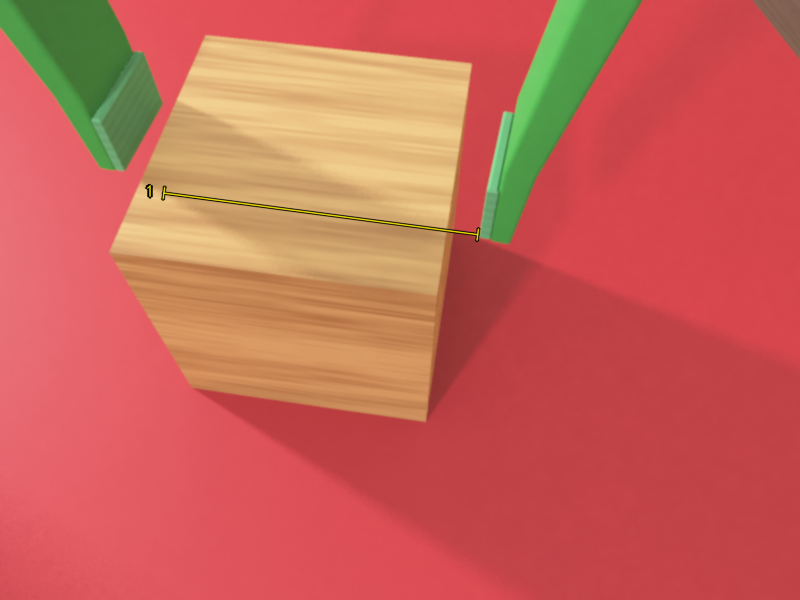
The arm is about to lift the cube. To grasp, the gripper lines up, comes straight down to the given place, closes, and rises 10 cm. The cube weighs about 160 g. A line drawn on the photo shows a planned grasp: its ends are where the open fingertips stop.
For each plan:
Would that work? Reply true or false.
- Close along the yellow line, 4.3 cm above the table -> true
